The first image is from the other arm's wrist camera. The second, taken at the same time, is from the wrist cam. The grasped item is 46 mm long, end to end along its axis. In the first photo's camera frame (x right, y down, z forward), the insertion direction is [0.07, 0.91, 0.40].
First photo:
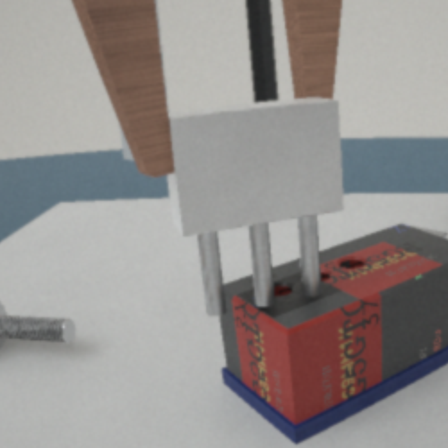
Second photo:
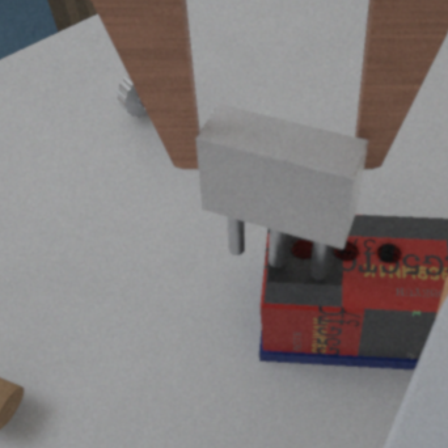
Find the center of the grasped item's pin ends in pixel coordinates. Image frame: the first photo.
[265, 302]
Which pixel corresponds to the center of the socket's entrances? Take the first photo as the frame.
[316, 275]
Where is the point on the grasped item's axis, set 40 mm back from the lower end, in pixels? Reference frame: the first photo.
[250, 134]
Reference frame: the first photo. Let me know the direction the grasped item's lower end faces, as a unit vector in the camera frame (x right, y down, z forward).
[0.06, 0.94, 0.34]
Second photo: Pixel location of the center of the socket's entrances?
[346, 249]
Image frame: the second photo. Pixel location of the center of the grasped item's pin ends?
[277, 260]
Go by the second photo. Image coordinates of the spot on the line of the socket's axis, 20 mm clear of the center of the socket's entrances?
[351, 205]
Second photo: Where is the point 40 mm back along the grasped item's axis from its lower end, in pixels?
[281, 158]
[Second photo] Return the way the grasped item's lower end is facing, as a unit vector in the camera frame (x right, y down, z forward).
[-0.03, 0.67, 0.74]
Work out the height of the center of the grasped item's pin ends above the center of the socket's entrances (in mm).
0.7 mm
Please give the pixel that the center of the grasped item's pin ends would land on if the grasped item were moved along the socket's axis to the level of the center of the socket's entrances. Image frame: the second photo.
[277, 261]
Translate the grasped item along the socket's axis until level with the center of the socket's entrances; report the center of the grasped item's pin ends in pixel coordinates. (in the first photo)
[265, 305]
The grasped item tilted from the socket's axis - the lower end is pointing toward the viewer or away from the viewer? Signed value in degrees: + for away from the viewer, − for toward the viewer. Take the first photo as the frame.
-4
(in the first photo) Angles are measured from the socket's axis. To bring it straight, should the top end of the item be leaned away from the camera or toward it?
Lean it 4 degrees toward the camera.
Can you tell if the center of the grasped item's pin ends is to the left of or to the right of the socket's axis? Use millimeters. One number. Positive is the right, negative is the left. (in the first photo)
-13.3
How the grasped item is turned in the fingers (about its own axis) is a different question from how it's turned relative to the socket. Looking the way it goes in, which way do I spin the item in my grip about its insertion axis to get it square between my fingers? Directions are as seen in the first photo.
Counterclockwise
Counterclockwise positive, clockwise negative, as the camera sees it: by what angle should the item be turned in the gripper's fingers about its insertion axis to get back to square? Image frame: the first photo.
19°
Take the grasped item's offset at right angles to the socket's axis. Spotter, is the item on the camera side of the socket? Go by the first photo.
Yes
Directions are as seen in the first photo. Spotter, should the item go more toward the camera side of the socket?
No
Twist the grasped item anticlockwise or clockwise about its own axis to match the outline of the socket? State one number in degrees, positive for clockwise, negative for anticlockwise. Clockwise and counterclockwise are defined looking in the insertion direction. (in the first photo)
-15
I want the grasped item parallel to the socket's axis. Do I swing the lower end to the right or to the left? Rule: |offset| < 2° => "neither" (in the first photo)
neither
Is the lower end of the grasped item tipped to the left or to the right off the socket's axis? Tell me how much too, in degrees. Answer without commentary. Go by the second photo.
Left, 3°
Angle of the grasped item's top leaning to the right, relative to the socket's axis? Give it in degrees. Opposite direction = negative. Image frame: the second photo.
3
